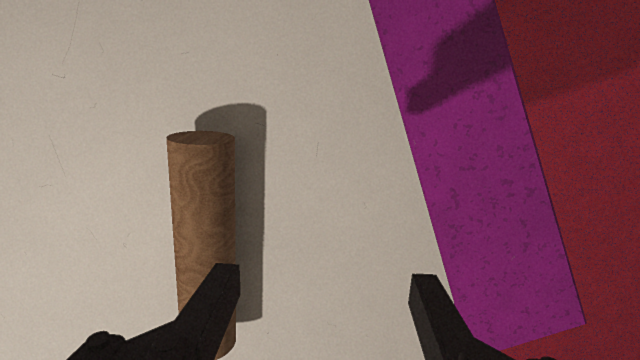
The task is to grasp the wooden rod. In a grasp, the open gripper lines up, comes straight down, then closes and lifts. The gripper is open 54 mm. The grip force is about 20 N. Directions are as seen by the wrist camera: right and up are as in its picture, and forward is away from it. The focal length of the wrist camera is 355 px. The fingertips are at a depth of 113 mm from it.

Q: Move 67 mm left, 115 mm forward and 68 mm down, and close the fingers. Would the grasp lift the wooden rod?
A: Yes

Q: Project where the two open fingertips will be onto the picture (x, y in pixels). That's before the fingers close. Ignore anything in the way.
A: (175, 334) and (259, 339)

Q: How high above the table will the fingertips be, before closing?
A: 14 mm

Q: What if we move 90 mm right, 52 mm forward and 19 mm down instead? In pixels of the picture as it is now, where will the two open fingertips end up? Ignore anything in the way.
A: (458, 289) and (575, 295)

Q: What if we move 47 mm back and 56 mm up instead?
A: (183, 50) and (474, 60)

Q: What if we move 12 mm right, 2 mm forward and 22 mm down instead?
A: (276, 344) and (443, 354)
